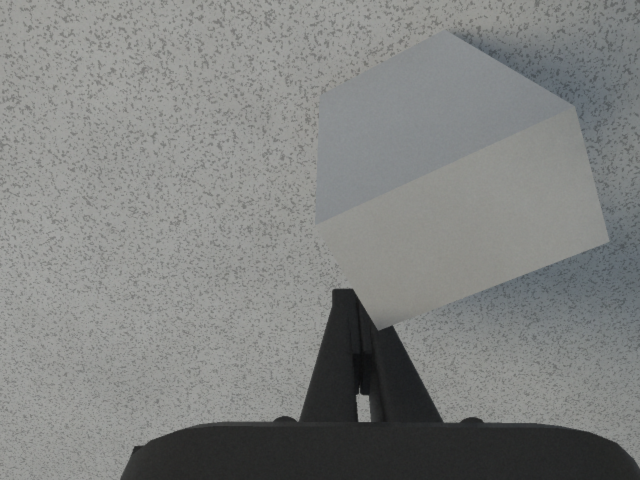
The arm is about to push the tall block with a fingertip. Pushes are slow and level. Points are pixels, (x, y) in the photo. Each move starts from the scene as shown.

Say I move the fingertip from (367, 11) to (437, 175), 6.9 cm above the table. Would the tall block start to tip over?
Yes.

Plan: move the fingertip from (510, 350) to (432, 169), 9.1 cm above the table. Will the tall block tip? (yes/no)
yes
